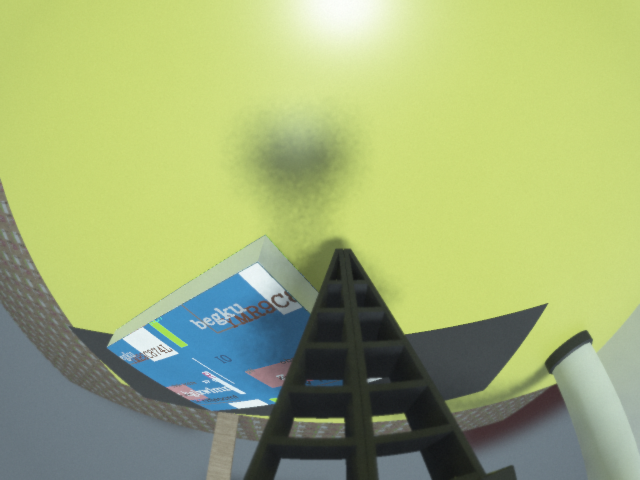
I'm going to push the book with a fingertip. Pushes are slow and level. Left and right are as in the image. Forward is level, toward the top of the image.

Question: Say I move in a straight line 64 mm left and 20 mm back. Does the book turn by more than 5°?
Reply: Yes

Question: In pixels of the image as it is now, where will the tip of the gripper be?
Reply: (223, 288)

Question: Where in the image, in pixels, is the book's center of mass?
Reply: (224, 361)

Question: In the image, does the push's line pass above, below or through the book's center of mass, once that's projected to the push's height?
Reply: Above it
